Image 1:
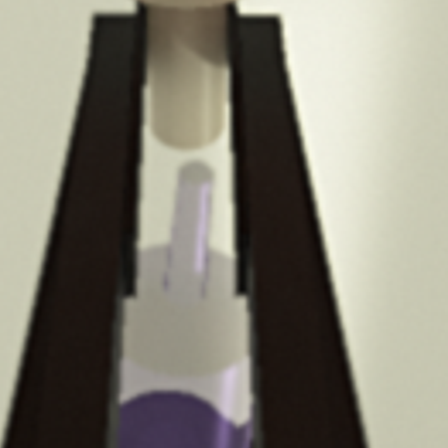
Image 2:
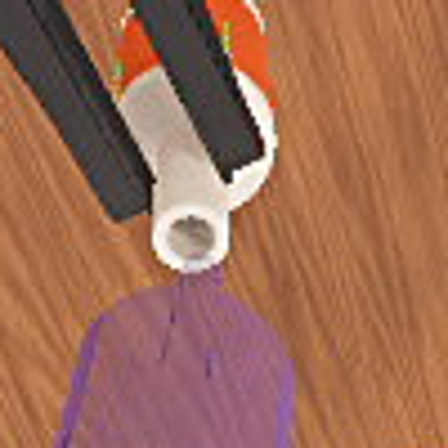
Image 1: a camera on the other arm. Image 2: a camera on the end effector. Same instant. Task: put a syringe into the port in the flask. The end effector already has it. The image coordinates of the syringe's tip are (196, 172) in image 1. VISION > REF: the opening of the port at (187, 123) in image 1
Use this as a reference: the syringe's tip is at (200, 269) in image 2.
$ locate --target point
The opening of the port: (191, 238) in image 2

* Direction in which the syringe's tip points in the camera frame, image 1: [0.07, -0.86, -0.51]
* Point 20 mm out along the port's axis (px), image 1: (187, 237)
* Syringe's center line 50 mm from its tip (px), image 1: (171, 430)
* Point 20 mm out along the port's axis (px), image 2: (190, 322)
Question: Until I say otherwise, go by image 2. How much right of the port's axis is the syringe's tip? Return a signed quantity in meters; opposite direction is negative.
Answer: +0.0011
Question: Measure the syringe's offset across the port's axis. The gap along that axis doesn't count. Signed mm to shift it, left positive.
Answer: 1.1 mm
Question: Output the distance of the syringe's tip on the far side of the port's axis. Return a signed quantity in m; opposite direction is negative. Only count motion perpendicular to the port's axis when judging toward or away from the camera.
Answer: -0.0003
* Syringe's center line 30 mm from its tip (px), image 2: (178, 410)
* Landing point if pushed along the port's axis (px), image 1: (196, 122)
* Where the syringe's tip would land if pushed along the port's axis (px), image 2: (200, 235)
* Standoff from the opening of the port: 0.0084 m
